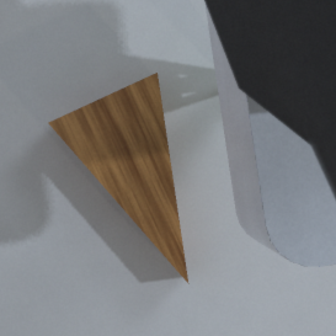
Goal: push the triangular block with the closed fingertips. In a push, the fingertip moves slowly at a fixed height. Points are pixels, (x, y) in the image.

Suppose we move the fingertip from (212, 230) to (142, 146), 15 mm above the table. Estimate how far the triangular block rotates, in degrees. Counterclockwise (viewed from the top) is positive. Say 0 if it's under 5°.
0
